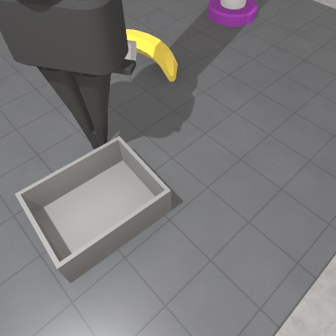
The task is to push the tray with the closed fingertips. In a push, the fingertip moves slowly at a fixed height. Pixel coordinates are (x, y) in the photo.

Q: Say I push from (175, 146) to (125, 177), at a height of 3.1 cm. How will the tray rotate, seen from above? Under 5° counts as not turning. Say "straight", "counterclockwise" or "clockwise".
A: straight
